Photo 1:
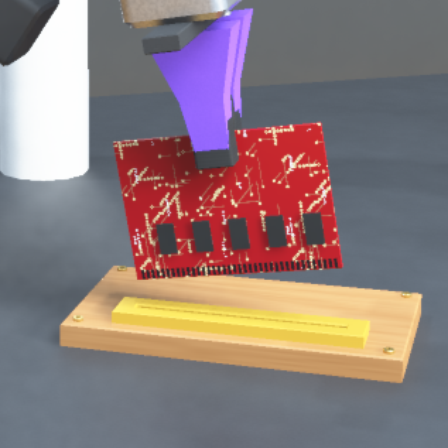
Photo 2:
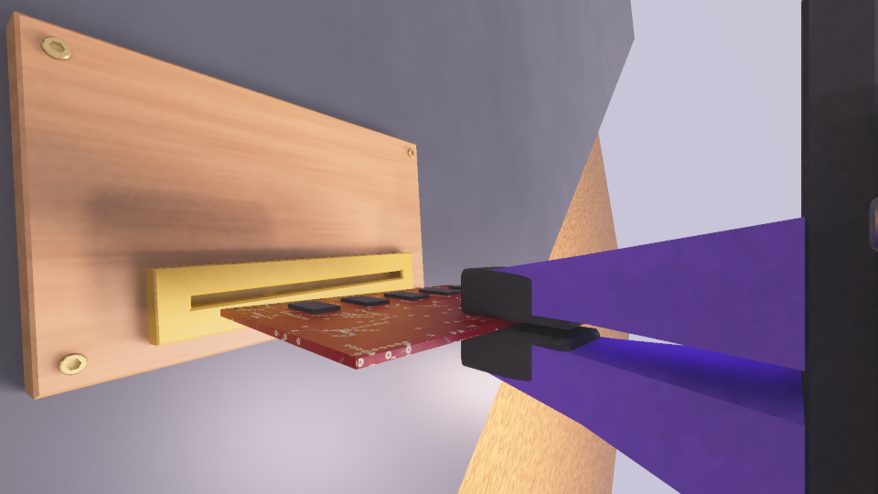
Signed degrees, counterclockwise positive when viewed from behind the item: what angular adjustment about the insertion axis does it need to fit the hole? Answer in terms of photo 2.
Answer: +2

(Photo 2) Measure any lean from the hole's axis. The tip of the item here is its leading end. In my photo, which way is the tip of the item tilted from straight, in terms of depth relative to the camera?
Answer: Away from the camera

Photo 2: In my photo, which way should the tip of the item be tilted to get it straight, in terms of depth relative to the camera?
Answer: Toward the camera

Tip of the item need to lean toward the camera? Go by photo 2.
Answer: Yes

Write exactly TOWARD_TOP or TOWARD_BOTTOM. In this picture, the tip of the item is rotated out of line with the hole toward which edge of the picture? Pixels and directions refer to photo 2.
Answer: TOWARD_TOP

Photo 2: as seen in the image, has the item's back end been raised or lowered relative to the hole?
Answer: it's been lowered.

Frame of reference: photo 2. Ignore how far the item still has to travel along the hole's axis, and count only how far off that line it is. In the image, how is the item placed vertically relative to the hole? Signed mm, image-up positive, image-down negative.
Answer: -4 mm

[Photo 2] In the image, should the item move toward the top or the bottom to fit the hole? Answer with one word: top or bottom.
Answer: top
